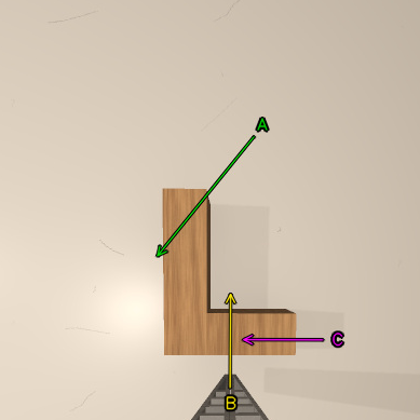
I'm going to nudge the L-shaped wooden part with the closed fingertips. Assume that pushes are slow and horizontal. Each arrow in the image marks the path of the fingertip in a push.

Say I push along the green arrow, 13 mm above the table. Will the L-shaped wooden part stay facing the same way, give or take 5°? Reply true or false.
false

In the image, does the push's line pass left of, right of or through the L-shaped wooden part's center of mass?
Left of it

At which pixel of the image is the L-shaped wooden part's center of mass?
(210, 294)

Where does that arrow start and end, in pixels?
From (253, 136) to (157, 255)
